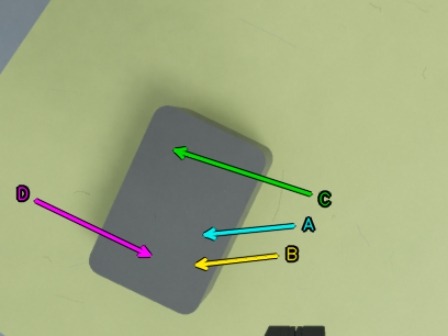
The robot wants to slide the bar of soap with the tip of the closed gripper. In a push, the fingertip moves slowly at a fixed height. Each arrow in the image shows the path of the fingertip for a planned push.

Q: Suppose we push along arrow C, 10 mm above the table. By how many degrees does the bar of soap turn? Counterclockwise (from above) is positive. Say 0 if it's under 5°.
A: 49
